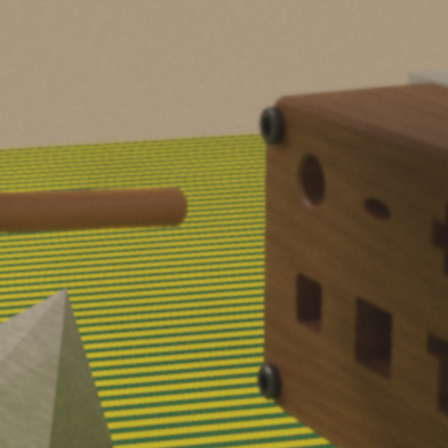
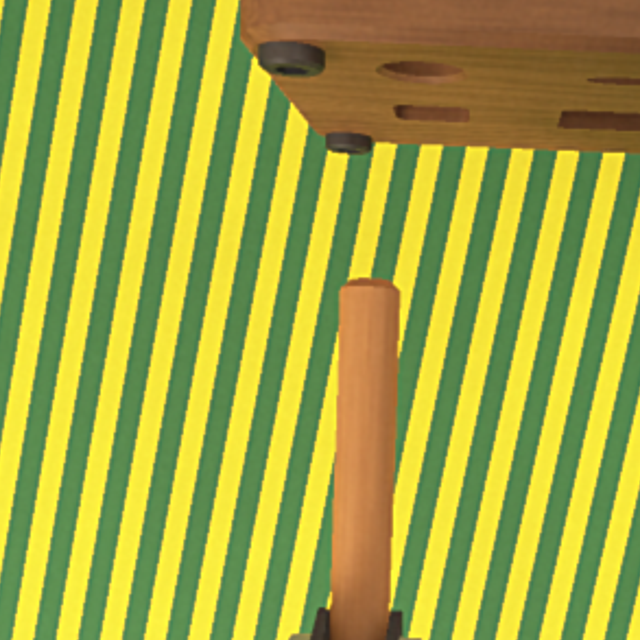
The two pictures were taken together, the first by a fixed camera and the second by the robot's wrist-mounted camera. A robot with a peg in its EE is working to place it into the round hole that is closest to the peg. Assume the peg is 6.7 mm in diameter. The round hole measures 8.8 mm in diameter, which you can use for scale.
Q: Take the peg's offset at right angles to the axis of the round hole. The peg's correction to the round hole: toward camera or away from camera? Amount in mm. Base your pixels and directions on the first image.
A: Toward camera, 5.9 mm.
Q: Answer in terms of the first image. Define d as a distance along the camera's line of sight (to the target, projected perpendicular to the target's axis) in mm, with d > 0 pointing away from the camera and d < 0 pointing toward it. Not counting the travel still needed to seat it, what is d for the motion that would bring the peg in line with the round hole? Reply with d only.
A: -5.9
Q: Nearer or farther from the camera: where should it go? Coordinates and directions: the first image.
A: nearer
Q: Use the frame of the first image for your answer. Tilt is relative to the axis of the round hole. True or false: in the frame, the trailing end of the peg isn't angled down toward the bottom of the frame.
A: True
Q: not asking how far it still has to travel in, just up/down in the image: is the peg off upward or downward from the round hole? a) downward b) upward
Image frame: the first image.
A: a
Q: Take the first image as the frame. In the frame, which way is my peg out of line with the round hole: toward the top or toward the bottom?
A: bottom
